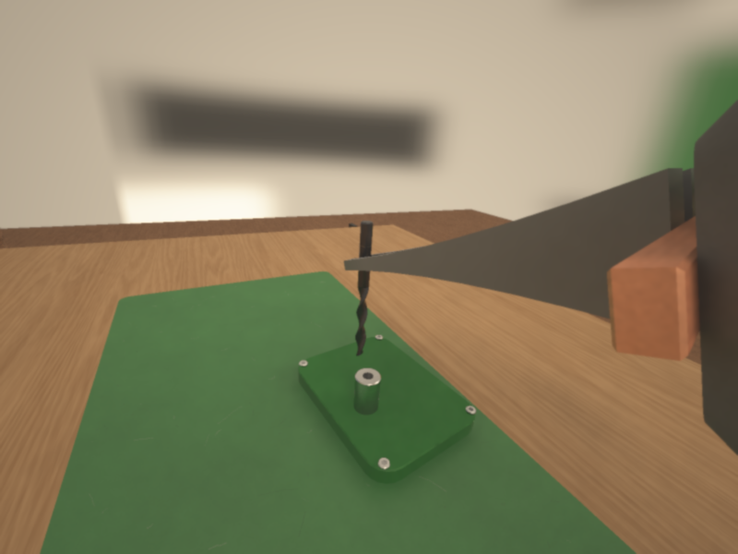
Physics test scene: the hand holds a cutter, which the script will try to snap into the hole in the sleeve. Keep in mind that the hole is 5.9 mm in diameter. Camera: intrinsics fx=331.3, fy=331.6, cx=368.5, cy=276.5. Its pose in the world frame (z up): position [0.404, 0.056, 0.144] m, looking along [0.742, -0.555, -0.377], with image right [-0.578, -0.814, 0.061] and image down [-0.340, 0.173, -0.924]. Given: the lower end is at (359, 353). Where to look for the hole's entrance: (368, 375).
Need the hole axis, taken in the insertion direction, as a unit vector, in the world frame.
[0.00, 0.00, -1.00]

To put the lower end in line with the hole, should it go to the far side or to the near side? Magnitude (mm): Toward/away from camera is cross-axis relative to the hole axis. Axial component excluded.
near side, 2.4 mm

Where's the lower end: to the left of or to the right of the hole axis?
left

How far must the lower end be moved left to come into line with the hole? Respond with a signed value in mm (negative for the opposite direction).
-5.2
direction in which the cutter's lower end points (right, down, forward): [-0.06, 0.93, 0.38]

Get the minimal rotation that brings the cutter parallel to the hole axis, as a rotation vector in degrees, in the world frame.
[0, 0, 0]

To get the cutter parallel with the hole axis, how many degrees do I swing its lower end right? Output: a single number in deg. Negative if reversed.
-0.2
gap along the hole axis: 12.2 mm

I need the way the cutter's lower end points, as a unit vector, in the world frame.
[0.00, 0.00, -1.00]

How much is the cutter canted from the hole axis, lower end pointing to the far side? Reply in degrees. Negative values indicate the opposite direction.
-0.1

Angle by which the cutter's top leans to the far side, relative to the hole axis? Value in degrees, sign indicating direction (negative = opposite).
0.1
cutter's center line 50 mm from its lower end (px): (364, 263)
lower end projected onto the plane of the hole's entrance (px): (358, 372)

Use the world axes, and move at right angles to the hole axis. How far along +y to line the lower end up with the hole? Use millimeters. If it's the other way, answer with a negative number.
-2.8
